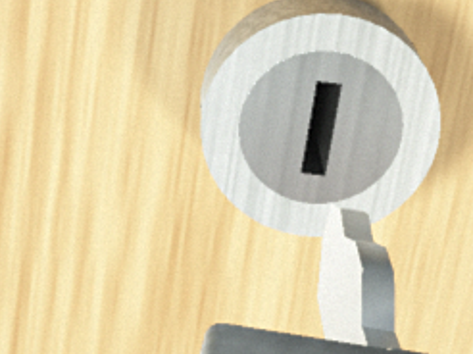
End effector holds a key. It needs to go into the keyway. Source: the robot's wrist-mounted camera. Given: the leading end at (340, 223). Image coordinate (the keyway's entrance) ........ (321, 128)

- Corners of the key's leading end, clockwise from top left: (331, 204), (358, 209), (350, 241), (322, 237)
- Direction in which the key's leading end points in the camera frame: [-0.04, -0.32, 0.95]
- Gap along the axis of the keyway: 21.9 mm
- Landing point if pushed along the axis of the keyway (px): (311, 106)
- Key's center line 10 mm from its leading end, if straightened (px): (359, 299)
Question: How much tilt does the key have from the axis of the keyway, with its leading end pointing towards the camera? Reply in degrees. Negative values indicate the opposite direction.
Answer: 0
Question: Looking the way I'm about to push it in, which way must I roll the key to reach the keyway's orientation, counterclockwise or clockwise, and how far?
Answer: Counterclockwise, 3°.
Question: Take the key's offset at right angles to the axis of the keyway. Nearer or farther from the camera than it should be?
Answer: nearer
